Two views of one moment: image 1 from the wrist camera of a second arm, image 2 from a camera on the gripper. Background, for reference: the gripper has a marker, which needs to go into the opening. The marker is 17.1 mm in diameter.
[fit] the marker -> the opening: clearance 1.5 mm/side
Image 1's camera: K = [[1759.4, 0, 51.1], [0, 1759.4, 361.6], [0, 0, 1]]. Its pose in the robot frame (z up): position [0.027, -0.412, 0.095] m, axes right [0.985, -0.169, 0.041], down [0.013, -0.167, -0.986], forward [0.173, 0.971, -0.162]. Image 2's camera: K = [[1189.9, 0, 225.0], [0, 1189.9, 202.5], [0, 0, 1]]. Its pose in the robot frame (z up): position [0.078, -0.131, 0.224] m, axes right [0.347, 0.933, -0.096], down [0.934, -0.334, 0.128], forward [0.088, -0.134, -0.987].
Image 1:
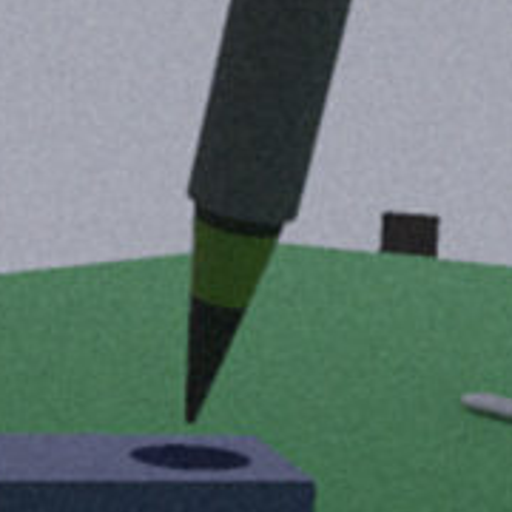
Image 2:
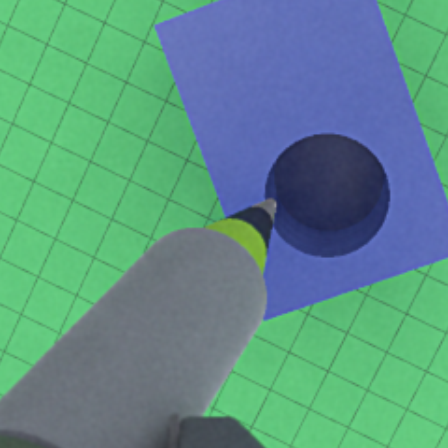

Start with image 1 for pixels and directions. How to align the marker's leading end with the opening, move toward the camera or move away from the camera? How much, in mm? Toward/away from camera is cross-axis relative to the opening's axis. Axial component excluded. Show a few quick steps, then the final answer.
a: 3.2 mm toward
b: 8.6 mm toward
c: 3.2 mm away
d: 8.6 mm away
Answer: Leading end at (189, 421), opening at (190, 457)
Gap along the axis ≈ 7.5 mm
Pushed straight in, it lands at (187, 468)
Its miss has a component of 11.5 px toward the camera
Scale that way ≈ 1.34 px/mm
Offset = 11.5 / 1.34 = 8.6 mm
So: d
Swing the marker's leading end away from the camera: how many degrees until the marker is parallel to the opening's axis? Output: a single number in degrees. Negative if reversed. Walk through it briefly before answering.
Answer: If it were straight, the marker would be seen about 79° from end-on
It's seen about 67° from end-on
Its back end leans 79 - 67 = 12° toward the camera, so its leading end points away from the camera
So: -12
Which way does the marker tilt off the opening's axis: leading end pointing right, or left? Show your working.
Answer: Leading end at (189, 421)
50 mm back along its center line: (263, 115)
If it were straight, that would be at (207, 100)
The difference has a component of 55.6 px right
At about 6.72 px/mm, that's 55.6 / 6.72 = 8.3 mm
Its back end leans asin(8.3 / 50) = 10° that way, so its leading end points left
So: Left
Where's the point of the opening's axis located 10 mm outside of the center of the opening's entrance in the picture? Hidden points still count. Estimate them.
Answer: (193, 396)
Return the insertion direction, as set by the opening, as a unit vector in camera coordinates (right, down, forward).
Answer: [-0.04, 0.99, 0.16]
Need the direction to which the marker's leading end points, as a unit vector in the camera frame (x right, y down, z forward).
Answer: [-0.19, 0.91, 0.37]
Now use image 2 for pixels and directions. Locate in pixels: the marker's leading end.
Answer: (270, 203)
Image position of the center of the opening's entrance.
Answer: (326, 195)
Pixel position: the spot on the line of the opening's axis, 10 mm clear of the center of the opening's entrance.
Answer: (326, 204)
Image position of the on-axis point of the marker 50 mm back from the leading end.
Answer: (166, 335)
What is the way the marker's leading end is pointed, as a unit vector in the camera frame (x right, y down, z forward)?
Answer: [0.28, -0.30, 0.91]
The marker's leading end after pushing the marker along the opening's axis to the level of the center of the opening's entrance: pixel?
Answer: (273, 197)
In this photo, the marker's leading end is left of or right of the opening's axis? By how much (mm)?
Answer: Left, 8.5 mm
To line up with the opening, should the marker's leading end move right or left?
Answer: Right
